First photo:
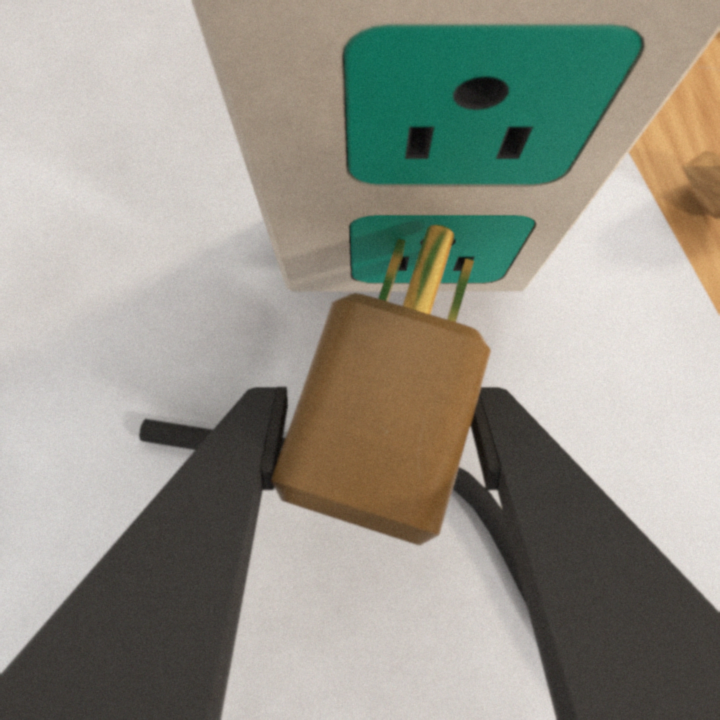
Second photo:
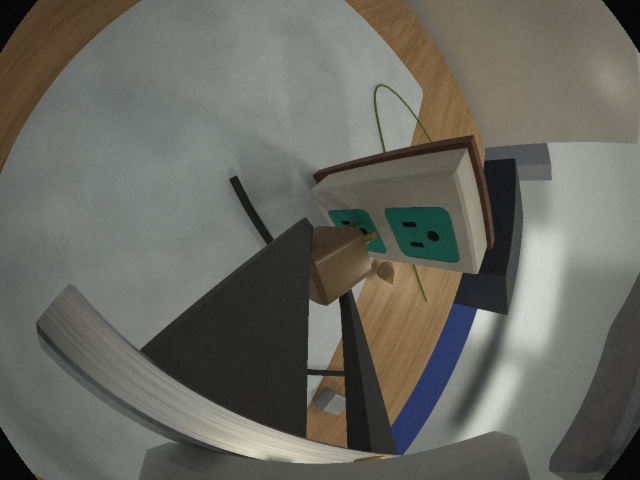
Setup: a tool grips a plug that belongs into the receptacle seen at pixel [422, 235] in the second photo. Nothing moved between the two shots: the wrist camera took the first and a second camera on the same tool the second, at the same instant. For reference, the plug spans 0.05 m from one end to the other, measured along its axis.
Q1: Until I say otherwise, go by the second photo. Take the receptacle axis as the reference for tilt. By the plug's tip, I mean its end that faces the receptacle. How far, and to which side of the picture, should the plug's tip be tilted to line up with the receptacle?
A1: 13° to the left
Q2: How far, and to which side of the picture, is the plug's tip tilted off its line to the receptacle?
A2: 13° to the right
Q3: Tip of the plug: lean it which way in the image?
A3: Left
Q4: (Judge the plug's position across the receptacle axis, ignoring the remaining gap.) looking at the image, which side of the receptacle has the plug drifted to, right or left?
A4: left
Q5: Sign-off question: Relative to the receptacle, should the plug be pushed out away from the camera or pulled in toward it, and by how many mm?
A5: In toward the camera, 25 mm
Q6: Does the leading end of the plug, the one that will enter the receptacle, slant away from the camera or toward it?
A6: away
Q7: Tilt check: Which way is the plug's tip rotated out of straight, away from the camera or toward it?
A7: The tip is rotated 12° away from the camera.
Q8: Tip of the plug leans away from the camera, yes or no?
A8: Yes
